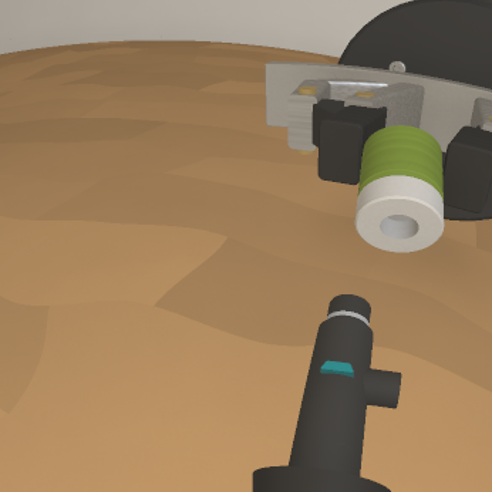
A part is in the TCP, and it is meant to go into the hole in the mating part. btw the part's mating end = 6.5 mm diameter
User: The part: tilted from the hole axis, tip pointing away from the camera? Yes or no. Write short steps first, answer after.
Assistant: Tip at x=350, y=305
20 mm back along its center line: x=330, y=426
If it were straight, that would be at x=339, y=428
The difference has a component of 1.9 px toward the camera
At about 2.16 px/mm, that's 1.9 / 2.16 = 0.9 mm
Its back end leans asin(0.9 / 20) = 3° that way, so its tip points away from the camera
=> yes
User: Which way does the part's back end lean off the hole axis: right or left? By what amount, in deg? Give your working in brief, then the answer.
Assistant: Tip at x=350, y=305
20 mm back along its center line: x=330, y=426
If it were straight, that would be at x=339, y=428
The difference has a component of 8.2 px left
At about 7.22 px/mm, that's 8.2 / 7.22 = 1.1 mm
Its back end leans asin(1.1 / 20) = 3° that way, so its tip points right
=> 3° left
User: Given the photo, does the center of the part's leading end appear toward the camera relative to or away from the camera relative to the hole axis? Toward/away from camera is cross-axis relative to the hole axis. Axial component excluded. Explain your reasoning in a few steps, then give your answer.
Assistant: Tip at x=350, y=305, hole at x=399, y=227
Gap along the axis ≈ 23.3 mm
Pushed straight in, it lands at x=361, y=198
Its miss has a component of 25.8 px toward the camera
Scale that way ≈ 3.54 px/mm
Offset = 25.8 / 3.54 = 7.3 mm
=> toward
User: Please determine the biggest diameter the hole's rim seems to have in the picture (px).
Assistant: 39
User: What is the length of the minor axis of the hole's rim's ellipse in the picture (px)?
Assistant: 24
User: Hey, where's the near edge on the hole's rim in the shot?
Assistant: x=400, y=214
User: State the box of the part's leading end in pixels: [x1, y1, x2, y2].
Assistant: [329, 293, 371, 317]
